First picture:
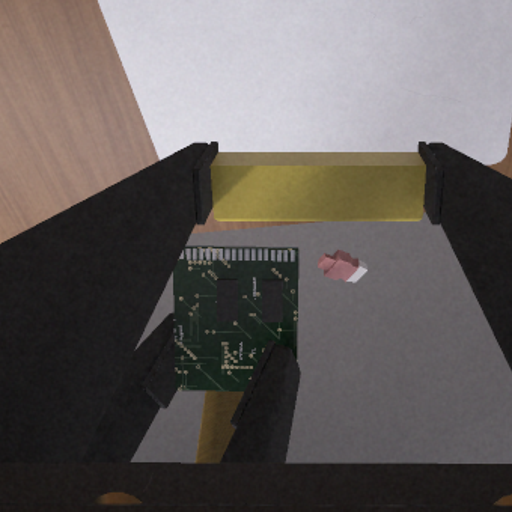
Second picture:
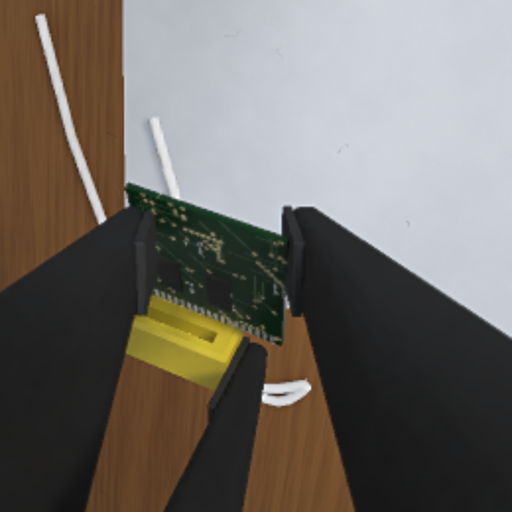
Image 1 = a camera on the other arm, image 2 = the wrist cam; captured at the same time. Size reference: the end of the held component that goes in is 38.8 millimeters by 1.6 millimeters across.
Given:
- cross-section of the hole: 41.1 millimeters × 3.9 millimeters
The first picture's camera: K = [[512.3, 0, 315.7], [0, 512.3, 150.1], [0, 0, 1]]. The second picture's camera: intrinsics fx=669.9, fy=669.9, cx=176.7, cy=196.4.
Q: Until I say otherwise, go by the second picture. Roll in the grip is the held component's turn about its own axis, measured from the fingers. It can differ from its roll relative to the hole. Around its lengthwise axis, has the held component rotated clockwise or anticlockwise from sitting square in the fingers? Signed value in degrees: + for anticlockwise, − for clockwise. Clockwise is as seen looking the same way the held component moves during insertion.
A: -25

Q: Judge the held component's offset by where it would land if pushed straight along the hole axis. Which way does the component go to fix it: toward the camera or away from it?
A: Away from the camera, 10.8 mm.

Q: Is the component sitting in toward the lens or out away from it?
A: in

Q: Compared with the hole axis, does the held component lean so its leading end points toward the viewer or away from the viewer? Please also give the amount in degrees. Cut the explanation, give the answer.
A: Away, 9°

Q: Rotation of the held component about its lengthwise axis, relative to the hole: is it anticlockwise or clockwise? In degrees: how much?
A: Clockwise, 1°
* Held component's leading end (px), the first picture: (236, 246)
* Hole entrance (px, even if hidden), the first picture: (303, 215)
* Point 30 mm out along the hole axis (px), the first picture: (304, 300)
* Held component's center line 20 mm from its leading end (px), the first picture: (236, 307)
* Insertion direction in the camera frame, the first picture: [0.00, -0.95, -0.31]
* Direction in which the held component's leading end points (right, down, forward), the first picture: [0.02, -0.99, -0.15]
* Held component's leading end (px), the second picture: (215, 317)
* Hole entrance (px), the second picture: (151, 313)
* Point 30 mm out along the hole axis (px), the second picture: (143, 243)
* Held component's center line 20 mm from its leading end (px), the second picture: (211, 278)
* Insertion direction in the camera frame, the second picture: [0.04, 0.73, 0.68]
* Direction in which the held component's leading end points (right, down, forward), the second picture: [0.10, 0.61, 0.78]
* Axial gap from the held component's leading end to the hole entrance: 10.5 mm
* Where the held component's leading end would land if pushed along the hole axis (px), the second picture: (215, 339)
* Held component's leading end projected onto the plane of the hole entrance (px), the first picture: (234, 215)
